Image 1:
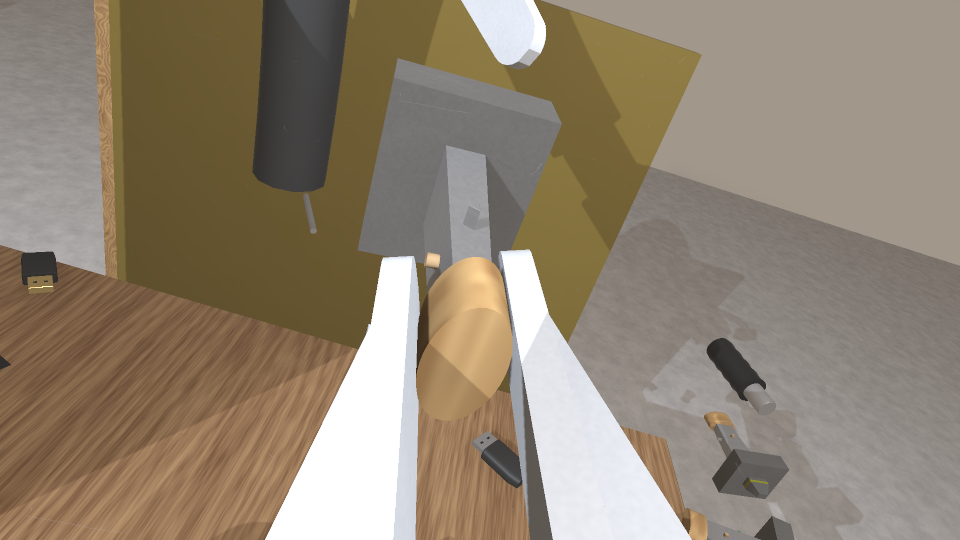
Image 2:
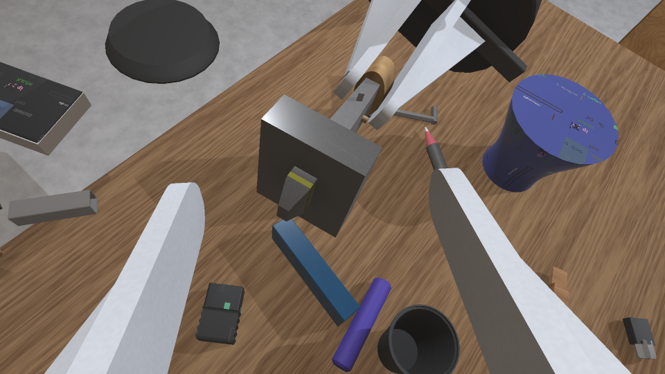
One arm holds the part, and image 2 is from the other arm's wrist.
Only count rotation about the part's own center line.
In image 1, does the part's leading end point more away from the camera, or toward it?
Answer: Away
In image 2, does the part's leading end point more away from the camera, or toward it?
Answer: Toward
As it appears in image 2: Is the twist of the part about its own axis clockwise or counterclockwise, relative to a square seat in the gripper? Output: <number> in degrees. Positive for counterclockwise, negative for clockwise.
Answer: +18
